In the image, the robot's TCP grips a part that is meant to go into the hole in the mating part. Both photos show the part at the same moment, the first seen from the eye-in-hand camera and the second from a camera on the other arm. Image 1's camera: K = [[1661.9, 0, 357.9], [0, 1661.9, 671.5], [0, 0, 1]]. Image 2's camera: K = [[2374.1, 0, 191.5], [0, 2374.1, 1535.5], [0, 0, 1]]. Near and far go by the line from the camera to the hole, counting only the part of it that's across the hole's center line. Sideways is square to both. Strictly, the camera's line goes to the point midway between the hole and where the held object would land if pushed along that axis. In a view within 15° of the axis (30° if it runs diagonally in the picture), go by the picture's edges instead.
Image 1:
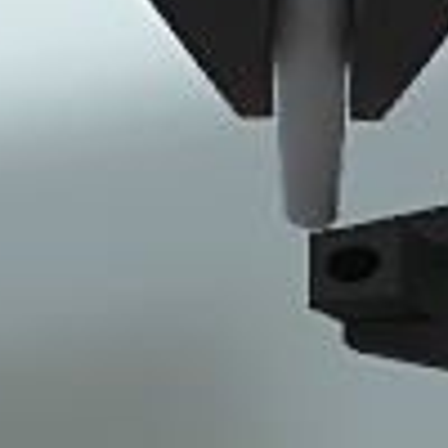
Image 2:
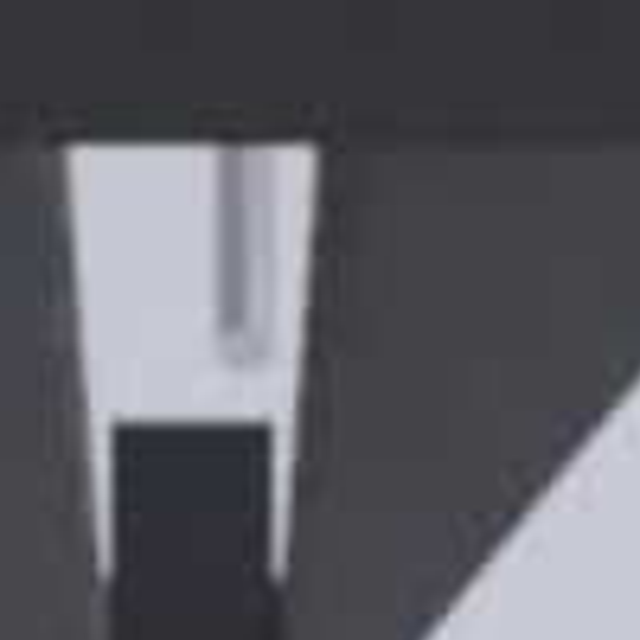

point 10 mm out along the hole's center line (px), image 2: (192, 379)
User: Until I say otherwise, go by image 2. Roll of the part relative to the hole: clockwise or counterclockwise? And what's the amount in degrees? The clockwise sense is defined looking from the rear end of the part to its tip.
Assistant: clockwise, 6°
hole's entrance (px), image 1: (352, 263)
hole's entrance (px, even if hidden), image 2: (192, 496)
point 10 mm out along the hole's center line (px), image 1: (319, 245)
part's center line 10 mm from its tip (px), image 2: (244, 194)
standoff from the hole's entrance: 13 mm
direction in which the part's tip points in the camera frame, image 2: [0.01, 1.00, 0.07]
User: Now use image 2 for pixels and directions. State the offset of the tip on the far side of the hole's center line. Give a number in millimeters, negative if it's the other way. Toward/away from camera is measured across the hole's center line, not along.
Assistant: 0
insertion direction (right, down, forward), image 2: [0.00, 0.93, -0.37]
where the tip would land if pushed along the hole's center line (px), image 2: (247, 497)
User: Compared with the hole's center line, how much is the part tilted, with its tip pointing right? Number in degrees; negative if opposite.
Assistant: 0
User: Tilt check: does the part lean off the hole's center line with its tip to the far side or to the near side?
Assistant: far side
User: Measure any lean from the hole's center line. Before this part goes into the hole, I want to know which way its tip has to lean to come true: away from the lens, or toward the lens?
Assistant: Toward the lens
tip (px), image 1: (310, 212)
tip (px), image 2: (246, 351)
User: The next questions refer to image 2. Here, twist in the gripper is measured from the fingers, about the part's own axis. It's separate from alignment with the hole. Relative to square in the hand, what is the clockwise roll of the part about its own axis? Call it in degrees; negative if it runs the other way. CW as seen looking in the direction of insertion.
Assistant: 6
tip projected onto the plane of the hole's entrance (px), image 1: (351, 236)
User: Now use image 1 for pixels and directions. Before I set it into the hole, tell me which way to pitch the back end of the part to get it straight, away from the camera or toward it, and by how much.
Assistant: Away from the camera by 23°
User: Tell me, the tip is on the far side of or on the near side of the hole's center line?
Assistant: far side
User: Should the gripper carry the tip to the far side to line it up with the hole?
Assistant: no
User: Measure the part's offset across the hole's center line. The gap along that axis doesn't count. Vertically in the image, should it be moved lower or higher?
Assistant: Lower
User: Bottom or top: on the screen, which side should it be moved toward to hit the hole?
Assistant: bottom
